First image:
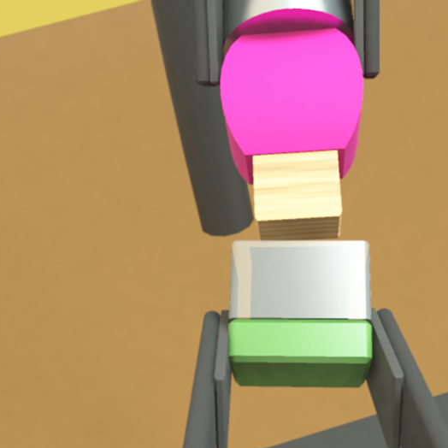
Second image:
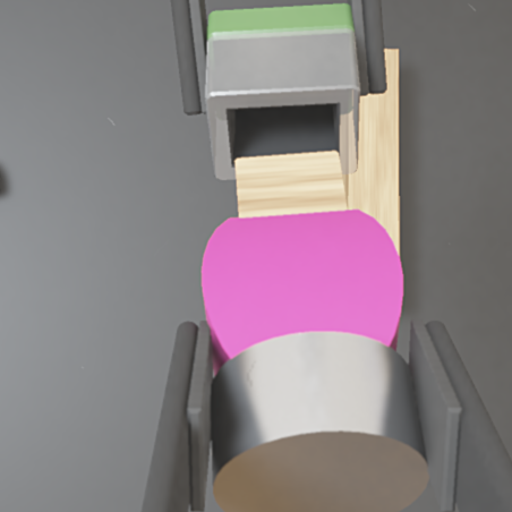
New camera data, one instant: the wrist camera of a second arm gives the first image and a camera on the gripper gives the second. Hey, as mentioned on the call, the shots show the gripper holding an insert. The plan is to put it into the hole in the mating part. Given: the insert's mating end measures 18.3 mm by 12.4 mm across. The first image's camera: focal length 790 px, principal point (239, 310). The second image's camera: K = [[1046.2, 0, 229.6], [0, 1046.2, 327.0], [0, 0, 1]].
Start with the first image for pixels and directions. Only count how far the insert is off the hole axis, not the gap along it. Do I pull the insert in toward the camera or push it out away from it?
Pull it in toward the camera, 3 mm.
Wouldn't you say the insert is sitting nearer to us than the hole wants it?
No
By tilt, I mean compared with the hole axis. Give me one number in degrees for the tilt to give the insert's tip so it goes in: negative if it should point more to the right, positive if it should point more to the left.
+3°
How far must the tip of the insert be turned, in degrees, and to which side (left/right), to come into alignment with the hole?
3 degrees, left
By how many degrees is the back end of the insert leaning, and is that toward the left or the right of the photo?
3°, toward the left.
